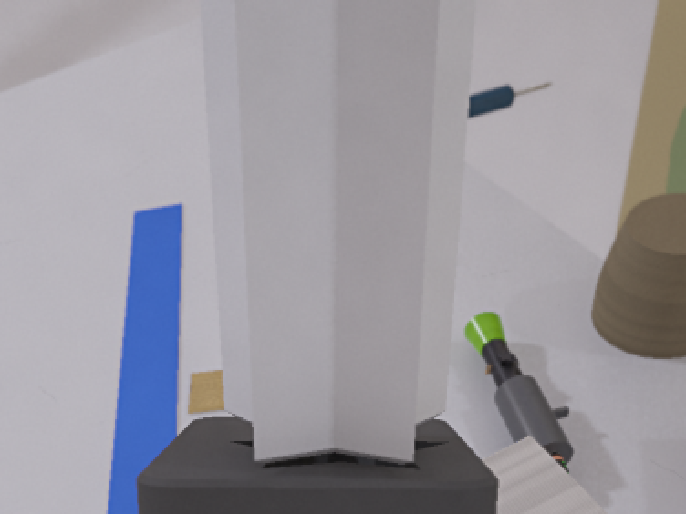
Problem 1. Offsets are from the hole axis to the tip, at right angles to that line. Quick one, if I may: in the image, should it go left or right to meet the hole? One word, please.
right

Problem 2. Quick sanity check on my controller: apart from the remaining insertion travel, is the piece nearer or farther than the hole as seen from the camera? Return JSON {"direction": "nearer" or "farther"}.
{"direction": "nearer"}

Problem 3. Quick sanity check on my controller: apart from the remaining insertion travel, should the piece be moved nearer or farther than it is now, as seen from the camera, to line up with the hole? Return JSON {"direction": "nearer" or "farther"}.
{"direction": "farther"}

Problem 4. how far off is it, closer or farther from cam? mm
closer, 4.7 mm

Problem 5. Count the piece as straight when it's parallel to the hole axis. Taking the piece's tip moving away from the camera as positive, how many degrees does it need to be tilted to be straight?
-11°

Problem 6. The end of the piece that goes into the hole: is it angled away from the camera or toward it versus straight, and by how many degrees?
Away from the camera, 11°
